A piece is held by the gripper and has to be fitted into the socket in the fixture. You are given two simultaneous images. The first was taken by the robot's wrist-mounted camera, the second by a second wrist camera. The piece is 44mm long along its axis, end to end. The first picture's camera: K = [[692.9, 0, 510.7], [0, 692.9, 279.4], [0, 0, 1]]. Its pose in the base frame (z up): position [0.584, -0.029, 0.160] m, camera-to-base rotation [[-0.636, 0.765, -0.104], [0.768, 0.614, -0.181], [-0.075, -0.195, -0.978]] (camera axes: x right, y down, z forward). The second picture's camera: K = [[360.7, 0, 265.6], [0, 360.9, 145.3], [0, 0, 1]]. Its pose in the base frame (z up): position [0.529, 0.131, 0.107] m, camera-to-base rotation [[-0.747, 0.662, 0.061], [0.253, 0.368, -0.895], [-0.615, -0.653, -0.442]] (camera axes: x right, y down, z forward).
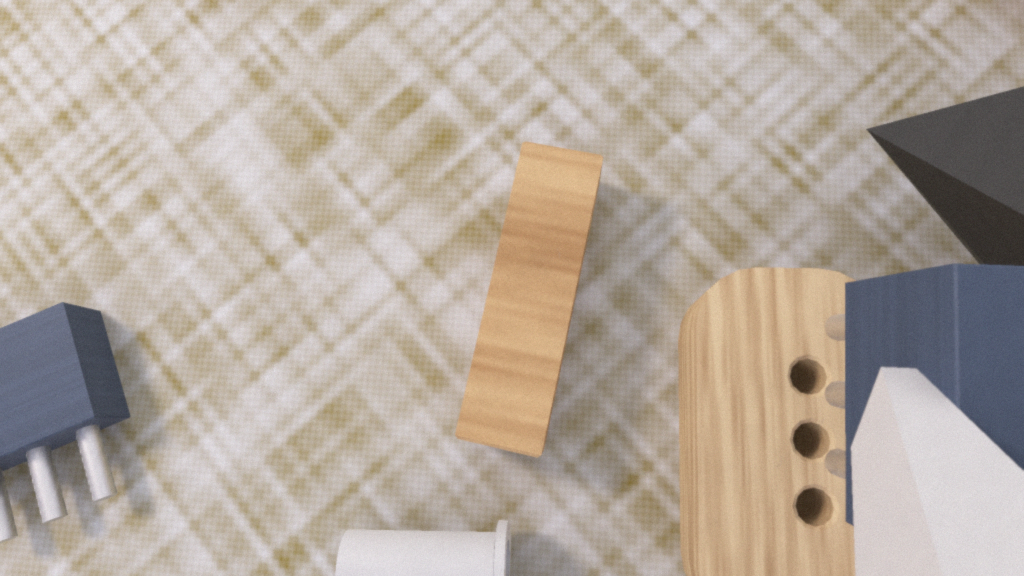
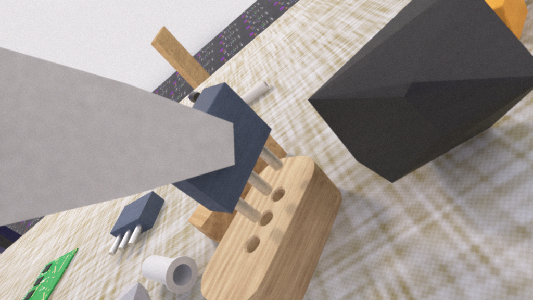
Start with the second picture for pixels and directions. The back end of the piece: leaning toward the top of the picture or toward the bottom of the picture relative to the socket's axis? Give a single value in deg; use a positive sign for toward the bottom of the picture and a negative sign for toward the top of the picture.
4
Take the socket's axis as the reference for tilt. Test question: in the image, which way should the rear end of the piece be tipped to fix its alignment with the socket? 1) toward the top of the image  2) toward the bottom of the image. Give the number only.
1
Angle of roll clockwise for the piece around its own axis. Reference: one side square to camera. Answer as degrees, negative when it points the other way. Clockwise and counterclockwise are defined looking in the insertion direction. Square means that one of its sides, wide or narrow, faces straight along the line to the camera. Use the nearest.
-25
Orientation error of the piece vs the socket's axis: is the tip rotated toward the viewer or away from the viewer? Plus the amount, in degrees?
Away, 6 deg
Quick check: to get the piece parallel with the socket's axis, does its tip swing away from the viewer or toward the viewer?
Toward
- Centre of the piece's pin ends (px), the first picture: (837, 394)
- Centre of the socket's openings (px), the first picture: (812, 440)
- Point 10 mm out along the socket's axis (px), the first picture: (832, 442)
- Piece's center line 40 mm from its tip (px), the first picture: (989, 418)
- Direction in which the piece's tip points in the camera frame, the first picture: [0.00, 0.09, 1.00]
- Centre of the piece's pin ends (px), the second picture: (267, 190)
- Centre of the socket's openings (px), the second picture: (265, 218)
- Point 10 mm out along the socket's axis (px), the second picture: (250, 203)
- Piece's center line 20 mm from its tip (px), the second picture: (235, 163)
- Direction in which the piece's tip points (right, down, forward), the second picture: [0.61, 0.58, 0.55]
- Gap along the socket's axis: 7 mm
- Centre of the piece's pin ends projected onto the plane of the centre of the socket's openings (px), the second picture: (278, 201)
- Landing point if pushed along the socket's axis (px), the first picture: (823, 395)
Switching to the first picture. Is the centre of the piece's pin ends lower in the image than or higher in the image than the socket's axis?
Higher
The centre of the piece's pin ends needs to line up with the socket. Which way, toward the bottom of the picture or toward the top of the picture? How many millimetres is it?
Down, 8 mm
